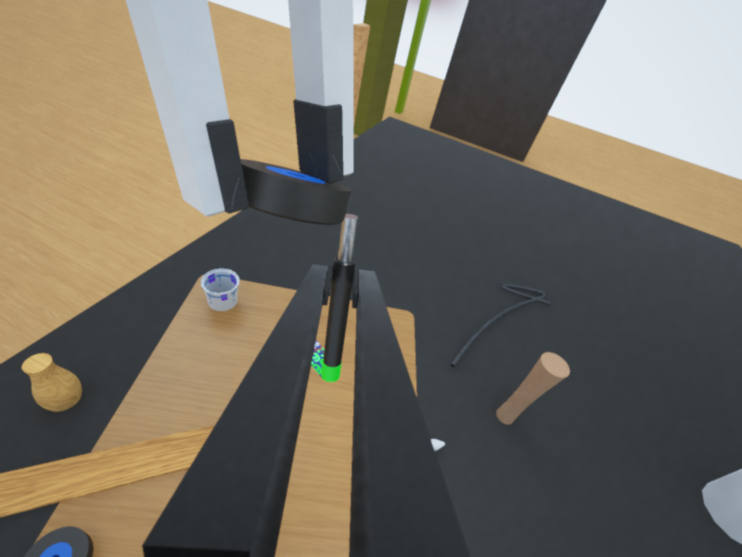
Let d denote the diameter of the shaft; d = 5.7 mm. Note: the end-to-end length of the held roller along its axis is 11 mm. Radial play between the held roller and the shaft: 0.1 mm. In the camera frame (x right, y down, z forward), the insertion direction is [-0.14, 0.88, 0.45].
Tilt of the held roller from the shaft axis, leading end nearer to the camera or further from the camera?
nearer

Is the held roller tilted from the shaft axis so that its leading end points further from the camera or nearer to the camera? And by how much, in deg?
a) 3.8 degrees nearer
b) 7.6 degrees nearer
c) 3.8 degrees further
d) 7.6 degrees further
b

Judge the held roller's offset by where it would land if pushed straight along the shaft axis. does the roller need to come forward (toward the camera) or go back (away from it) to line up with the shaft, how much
back, 11.8 mm

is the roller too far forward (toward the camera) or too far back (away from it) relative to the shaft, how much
too far forward, 11.8 mm

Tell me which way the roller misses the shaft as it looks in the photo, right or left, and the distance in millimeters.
Left, 21.3 millimeters

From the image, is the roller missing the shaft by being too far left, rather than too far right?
Yes

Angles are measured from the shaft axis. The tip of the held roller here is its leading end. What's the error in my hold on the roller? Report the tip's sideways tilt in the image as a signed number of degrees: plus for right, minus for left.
-8.0°
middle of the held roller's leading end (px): [289, 207]
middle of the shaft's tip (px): [350, 216]
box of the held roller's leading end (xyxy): [230, 192, 343, 225]
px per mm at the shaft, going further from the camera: 0.8
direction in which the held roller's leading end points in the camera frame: [-0.27, 0.92, 0.30]
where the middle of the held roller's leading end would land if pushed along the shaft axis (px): [288, 220]
